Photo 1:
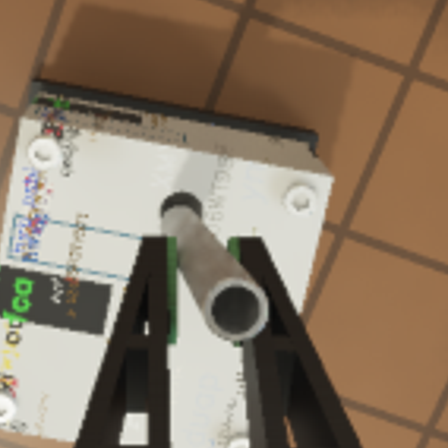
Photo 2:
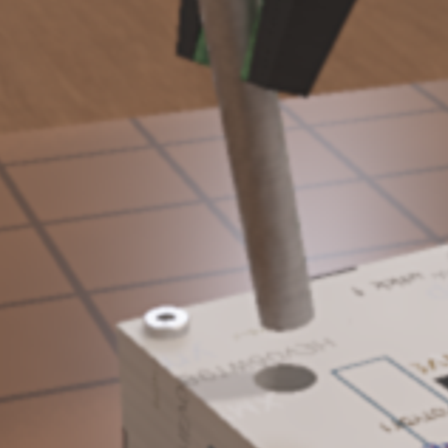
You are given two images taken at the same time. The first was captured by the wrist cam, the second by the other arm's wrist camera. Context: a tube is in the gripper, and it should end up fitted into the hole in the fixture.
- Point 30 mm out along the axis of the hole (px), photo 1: (187, 260)
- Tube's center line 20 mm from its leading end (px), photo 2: (263, 183)
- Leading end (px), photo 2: (287, 317)
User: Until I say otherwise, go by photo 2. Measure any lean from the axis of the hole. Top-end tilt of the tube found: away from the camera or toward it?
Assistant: The top end is tilted 3° toward the camera.
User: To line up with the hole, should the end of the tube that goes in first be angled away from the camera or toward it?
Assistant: toward
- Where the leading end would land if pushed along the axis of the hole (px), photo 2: (287, 379)
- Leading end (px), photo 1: (180, 226)
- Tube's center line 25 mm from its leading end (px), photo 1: (193, 246)
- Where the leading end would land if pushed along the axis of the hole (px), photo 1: (178, 212)
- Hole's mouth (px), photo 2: (285, 378)
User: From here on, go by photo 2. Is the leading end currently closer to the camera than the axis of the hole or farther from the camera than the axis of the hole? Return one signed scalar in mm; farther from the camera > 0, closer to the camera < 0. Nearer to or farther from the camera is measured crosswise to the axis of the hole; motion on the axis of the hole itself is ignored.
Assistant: -0.5
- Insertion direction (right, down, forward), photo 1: [0.01, -0.24, 0.97]
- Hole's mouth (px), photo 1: (181, 213)
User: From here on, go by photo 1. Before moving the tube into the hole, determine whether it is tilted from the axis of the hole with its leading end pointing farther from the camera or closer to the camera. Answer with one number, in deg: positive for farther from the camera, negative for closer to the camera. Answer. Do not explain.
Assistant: 8
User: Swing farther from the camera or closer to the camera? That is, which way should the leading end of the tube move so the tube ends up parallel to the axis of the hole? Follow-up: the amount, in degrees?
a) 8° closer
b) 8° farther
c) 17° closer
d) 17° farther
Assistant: a
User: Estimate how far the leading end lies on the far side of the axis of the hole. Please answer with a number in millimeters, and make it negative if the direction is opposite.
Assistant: -0.1
